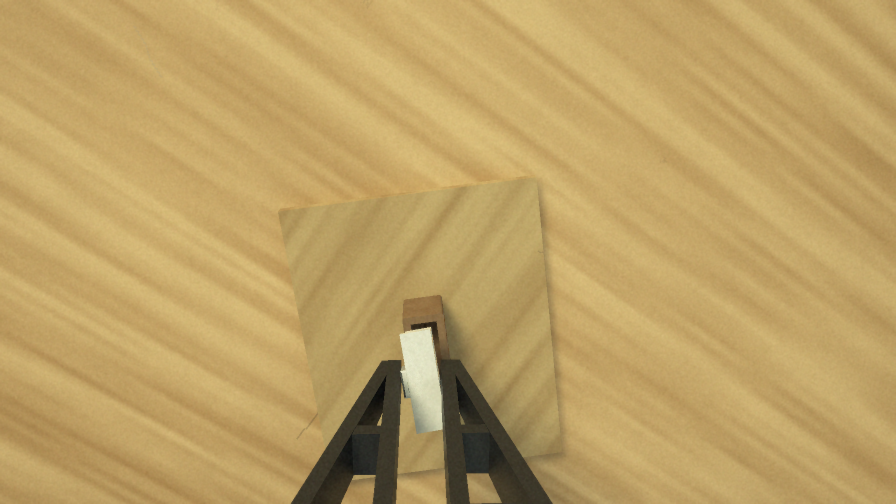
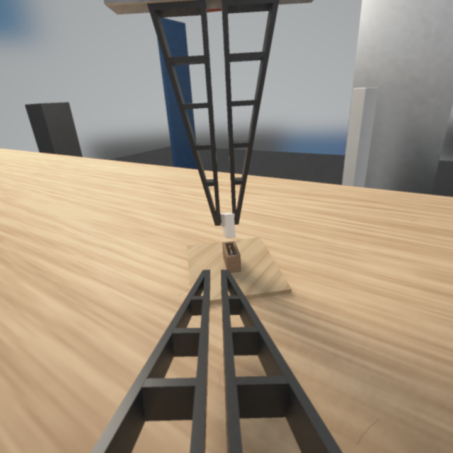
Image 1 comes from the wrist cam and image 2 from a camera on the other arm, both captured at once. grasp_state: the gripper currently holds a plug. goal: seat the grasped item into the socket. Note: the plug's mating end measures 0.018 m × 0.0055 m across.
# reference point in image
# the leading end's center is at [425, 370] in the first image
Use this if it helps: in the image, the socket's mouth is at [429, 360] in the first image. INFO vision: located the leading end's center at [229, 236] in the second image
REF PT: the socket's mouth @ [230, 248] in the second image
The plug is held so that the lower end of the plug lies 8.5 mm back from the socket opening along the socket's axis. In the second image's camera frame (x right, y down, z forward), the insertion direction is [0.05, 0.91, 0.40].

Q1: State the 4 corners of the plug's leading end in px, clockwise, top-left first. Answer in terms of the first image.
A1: [405, 331], [431, 326], [445, 409], [420, 413]
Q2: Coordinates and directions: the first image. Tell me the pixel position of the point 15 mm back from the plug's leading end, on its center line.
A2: [423, 381]
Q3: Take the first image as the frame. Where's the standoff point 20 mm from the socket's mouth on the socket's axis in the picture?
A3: [430, 402]
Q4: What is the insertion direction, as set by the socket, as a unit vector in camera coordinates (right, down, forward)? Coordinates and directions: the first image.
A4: [-0.04, -0.28, 0.96]
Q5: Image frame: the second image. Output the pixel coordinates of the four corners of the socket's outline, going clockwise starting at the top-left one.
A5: [224, 243], [232, 242], [237, 254], [228, 255]
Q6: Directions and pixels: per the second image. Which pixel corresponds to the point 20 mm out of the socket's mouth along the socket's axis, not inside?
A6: [229, 221]
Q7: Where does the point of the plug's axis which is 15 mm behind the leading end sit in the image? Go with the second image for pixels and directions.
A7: [226, 214]
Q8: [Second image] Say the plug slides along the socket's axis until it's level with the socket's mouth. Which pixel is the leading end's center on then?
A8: [229, 247]
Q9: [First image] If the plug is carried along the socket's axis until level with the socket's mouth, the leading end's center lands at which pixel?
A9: [425, 353]
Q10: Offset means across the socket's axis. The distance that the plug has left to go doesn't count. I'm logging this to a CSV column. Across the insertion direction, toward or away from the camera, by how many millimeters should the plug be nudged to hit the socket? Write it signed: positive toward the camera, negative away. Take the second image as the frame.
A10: 1.5
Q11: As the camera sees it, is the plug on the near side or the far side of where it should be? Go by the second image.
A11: the far side
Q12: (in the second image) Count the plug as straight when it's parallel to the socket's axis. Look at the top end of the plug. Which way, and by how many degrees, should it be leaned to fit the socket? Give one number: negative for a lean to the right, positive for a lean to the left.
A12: -2°
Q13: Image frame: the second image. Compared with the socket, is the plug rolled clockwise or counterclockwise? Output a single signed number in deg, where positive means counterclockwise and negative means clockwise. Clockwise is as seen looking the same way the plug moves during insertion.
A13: 2
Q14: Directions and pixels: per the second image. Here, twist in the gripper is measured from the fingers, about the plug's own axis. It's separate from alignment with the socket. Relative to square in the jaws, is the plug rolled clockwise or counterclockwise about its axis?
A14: counterclockwise
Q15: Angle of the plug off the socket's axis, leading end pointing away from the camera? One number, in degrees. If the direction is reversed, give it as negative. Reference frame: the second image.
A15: -18
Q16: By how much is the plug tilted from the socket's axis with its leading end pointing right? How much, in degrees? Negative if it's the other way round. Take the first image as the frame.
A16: 2
